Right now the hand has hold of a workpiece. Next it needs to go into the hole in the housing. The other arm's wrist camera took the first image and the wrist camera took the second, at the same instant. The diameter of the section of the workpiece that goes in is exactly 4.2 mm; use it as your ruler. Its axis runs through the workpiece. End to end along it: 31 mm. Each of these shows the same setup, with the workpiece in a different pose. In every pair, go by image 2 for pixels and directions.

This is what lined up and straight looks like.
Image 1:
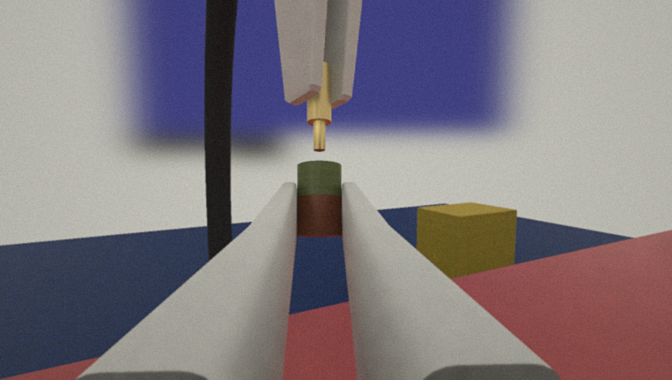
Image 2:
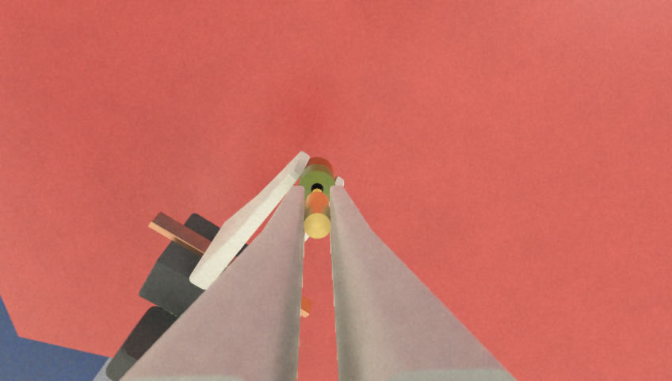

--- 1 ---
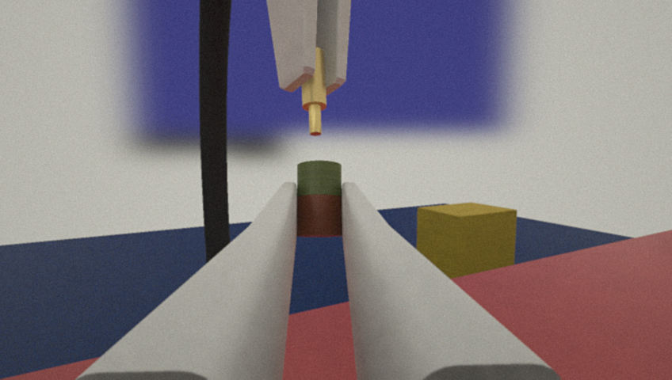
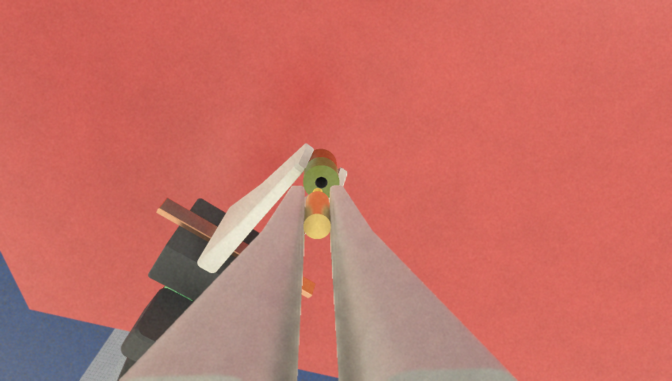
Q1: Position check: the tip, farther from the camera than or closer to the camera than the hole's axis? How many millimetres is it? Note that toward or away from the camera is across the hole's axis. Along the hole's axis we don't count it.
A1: 0.0 mm
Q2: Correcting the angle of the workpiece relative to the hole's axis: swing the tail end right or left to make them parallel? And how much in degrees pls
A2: 0°

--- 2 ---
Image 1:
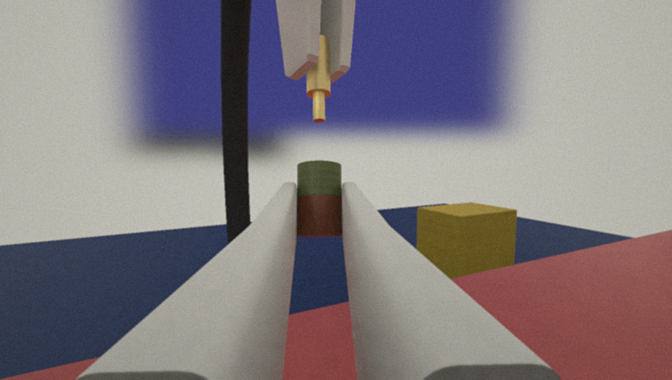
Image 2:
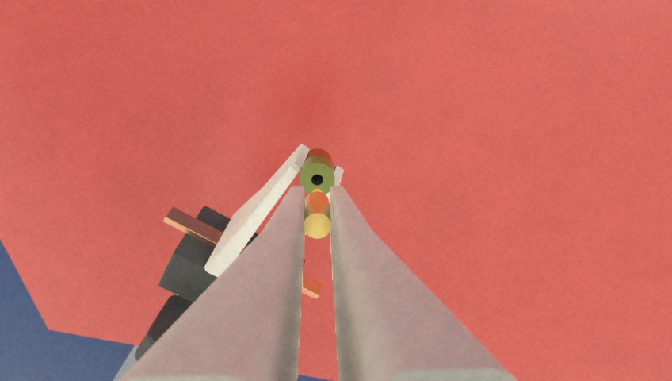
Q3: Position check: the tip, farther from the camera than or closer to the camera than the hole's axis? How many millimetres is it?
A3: 0.0 mm
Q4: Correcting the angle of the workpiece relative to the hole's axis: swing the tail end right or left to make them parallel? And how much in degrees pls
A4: 0°

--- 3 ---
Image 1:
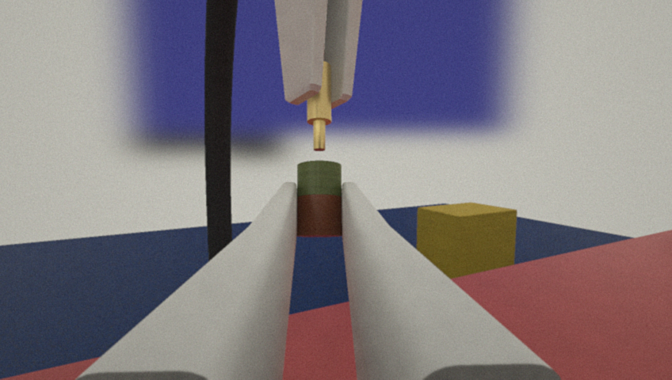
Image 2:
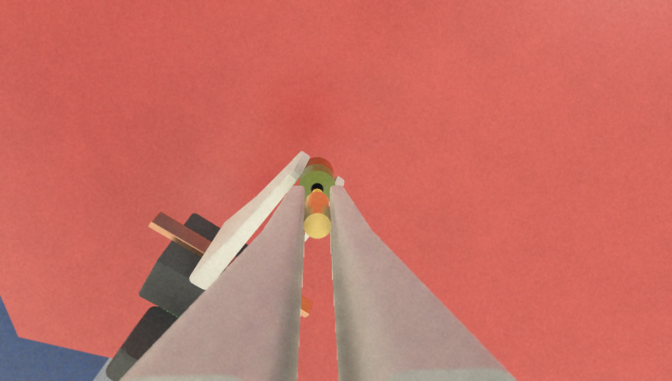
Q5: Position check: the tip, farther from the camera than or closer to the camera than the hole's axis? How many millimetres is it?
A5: 0.0 mm
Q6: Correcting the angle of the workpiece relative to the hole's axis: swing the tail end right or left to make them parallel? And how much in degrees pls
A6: 0°

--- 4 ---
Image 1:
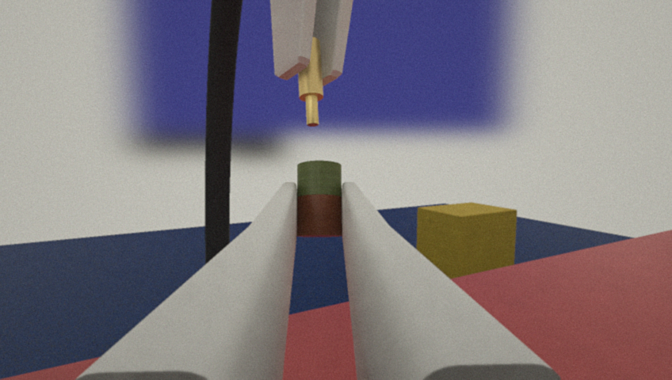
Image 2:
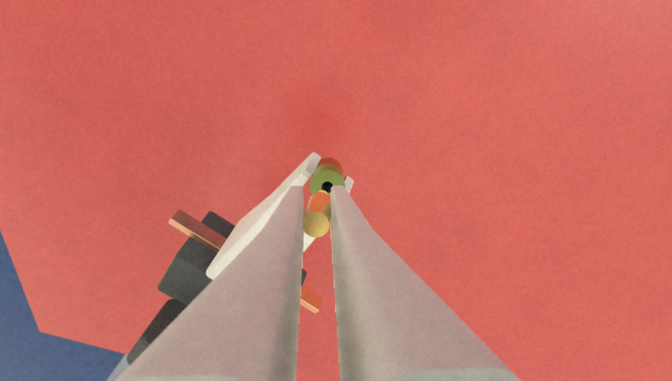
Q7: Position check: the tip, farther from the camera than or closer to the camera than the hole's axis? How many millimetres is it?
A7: closer, 1.3 mm
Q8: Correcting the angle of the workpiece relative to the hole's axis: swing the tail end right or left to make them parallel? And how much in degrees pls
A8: right, 3°
